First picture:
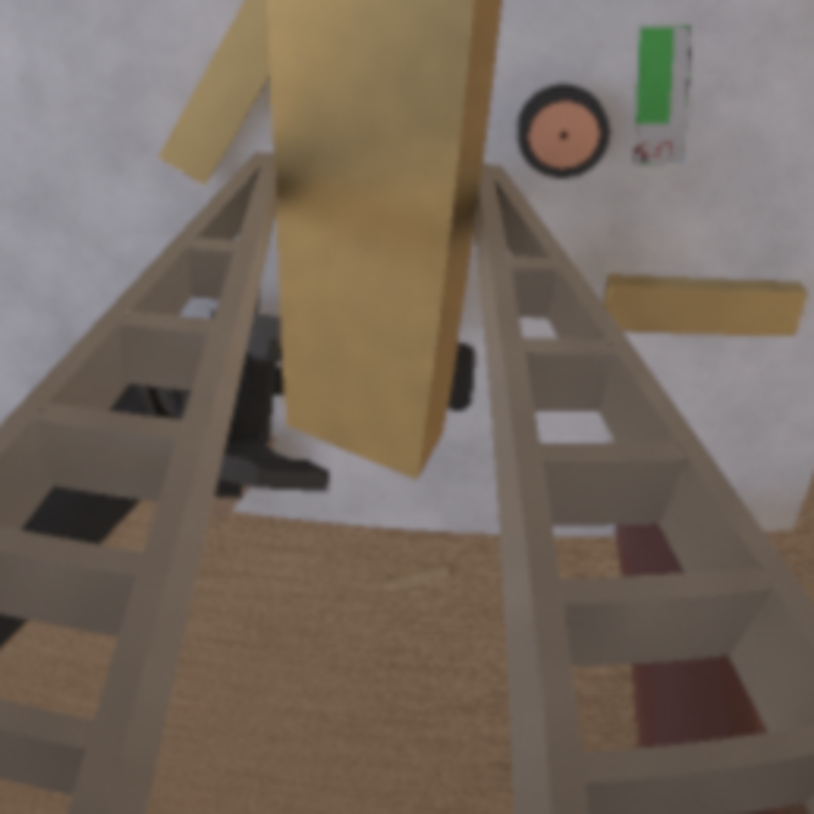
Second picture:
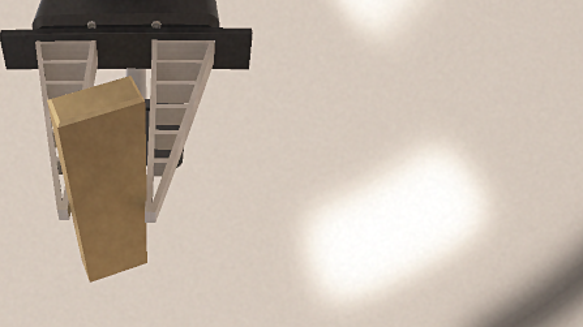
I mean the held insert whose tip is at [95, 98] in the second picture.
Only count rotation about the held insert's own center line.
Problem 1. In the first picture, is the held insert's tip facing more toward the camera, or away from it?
away
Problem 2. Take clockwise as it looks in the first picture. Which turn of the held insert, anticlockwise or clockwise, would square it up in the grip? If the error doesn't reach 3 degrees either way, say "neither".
anticlockwise
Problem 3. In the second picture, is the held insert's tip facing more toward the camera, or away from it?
toward
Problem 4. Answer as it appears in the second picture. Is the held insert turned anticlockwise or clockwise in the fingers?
anticlockwise
